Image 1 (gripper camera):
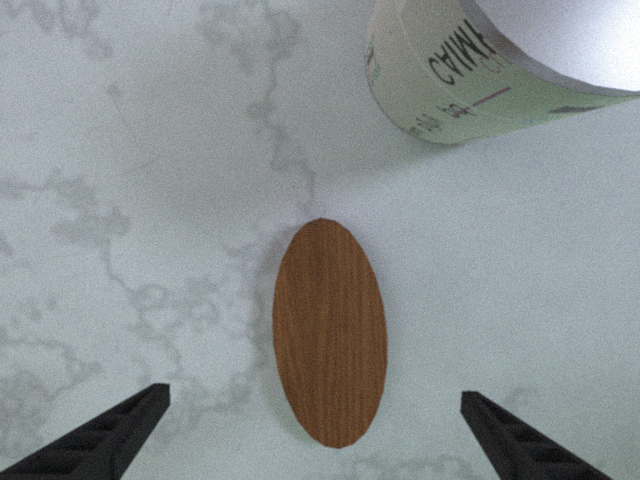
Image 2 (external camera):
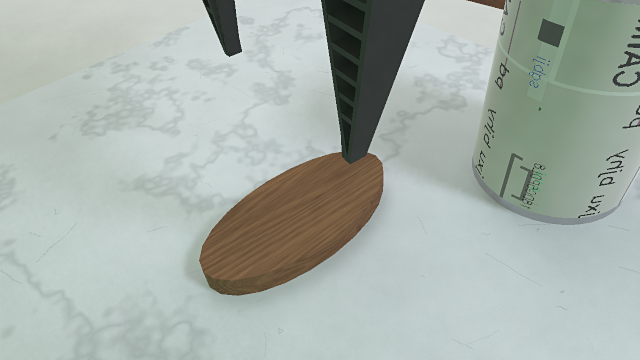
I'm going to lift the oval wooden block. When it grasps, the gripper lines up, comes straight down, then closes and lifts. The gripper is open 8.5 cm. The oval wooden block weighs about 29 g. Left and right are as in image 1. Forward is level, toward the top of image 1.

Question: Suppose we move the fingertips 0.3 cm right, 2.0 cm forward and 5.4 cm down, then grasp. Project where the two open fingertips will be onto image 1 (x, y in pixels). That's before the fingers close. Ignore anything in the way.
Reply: (221, 283) and (426, 289)

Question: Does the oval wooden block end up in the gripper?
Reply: No

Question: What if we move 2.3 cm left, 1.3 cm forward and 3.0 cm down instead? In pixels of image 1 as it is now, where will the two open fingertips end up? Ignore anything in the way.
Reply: (135, 318) and (371, 324)

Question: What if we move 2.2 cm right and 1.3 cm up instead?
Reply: (236, 419) and (561, 427)

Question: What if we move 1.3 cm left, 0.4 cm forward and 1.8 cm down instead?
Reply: (150, 355) and (403, 362)

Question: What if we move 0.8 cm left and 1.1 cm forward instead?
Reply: (140, 357) and (433, 365)

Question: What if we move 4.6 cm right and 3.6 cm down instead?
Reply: (325, 345) and (549, 351)
